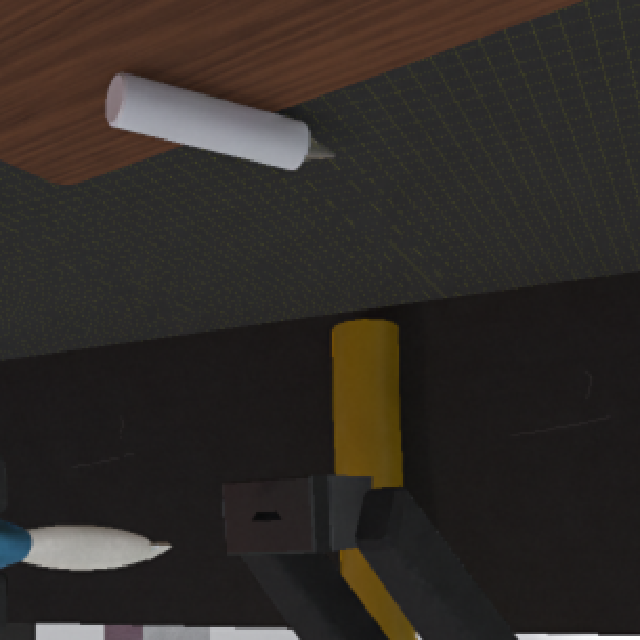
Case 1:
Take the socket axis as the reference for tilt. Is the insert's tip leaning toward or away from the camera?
It's leaning toward the camera.
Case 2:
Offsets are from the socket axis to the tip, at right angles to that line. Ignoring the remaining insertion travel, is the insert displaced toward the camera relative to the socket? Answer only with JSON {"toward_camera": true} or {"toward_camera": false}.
{"toward_camera": false}
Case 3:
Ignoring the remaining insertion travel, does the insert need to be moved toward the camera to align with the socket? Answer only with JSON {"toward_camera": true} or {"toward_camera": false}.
{"toward_camera": true}
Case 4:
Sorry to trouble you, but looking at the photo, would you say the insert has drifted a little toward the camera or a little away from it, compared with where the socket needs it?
away
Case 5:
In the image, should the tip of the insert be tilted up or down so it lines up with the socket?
up
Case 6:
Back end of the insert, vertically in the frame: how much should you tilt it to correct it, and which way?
5°, down
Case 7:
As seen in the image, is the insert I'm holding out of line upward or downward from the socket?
downward
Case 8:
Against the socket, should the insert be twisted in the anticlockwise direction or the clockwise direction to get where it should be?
clockwise
